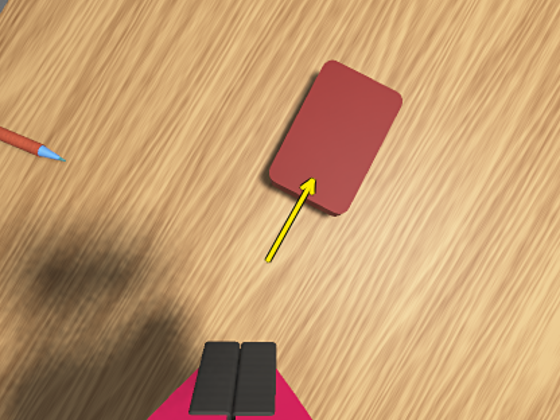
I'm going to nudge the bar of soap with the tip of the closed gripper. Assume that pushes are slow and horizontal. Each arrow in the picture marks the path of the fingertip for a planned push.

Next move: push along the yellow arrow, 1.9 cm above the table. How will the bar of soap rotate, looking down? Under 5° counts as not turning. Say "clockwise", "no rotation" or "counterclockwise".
no rotation
